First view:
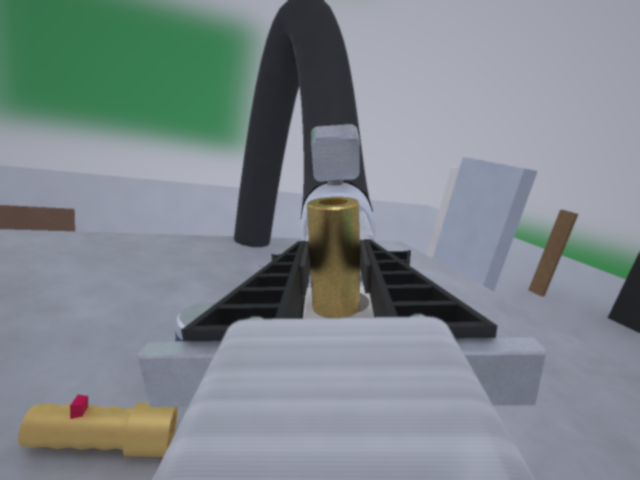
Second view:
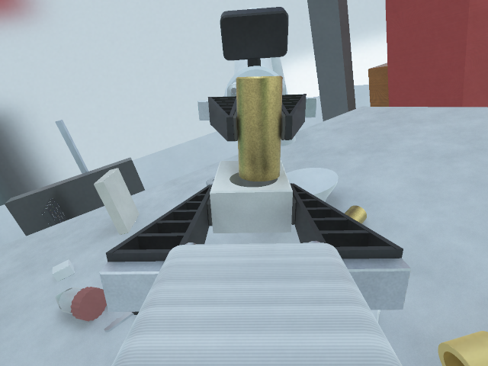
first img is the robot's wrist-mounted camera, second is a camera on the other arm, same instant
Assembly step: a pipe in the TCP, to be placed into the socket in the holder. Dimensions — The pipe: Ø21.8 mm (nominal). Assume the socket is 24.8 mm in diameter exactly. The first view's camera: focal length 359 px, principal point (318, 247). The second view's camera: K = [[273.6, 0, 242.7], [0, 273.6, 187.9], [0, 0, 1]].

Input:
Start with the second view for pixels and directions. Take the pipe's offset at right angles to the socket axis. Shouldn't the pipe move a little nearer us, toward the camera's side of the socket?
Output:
Yes
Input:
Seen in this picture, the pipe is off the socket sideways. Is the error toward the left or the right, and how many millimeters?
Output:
Toward the right, 3.0 mm
